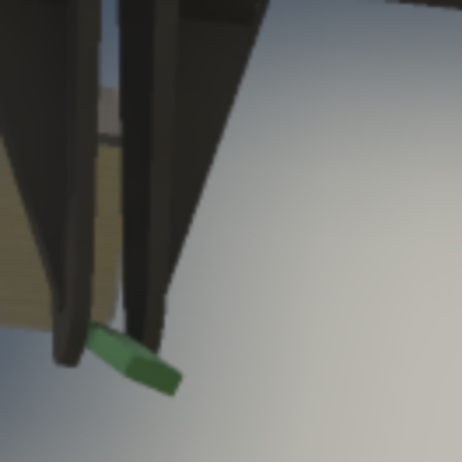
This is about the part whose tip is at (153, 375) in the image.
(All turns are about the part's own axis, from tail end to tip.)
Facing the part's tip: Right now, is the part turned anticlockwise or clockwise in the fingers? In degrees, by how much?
Clockwise, 17 degrees

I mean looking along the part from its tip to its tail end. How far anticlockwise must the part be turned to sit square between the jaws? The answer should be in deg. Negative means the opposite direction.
+17

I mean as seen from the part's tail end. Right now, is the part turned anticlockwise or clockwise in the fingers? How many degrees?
Anticlockwise, 17 degrees
